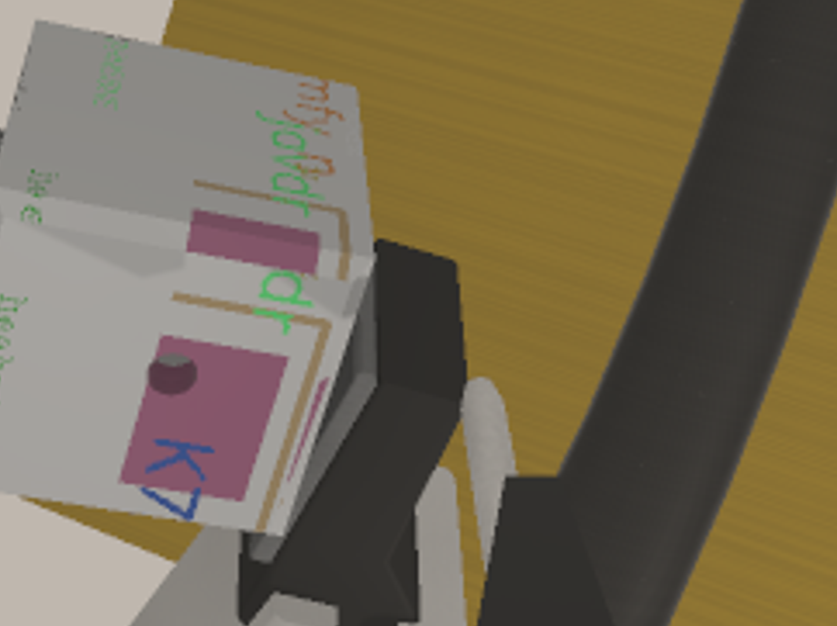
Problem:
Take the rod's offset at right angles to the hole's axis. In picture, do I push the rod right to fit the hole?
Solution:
No
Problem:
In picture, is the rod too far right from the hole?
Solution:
Yes
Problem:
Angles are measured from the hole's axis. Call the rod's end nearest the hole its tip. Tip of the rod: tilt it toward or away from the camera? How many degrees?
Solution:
Away, 5.3°
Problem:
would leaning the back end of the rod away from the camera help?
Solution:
no
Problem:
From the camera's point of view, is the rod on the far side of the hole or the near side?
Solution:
The far side
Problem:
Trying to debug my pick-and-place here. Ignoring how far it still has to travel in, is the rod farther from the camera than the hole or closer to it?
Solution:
Farther
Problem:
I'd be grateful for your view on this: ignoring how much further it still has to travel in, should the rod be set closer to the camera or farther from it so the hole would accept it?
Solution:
closer
